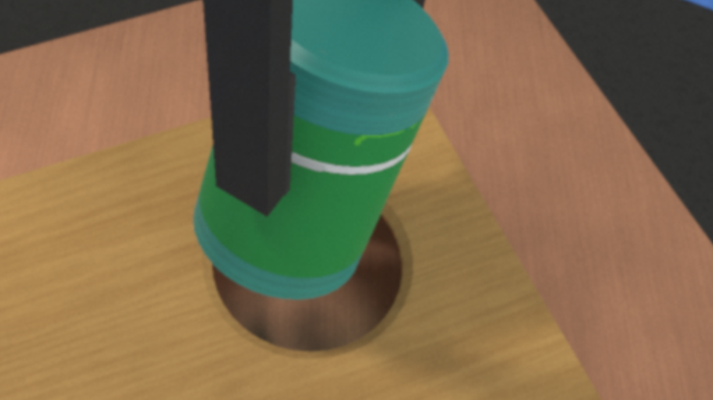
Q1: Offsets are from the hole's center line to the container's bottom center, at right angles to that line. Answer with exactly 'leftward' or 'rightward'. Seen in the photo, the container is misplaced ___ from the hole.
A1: leftward
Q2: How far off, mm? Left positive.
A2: 6.9 mm
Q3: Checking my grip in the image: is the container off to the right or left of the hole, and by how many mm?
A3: Left, 6.9 mm
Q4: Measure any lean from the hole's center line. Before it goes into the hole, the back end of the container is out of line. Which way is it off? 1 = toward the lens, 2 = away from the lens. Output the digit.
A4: 2
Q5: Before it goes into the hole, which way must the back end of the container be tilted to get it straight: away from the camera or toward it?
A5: The back end must be tilted 16° toward the camera.
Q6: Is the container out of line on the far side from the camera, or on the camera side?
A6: On the camera side, 1.9 mm.
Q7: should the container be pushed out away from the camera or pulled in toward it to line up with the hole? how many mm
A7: pushed out away from the camera, 1.9 mm
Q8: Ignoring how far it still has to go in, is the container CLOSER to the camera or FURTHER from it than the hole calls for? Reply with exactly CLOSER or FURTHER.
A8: CLOSER
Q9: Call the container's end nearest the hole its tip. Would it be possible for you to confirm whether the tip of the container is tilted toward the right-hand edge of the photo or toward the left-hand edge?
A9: It is tilted toward the left-hand edge.
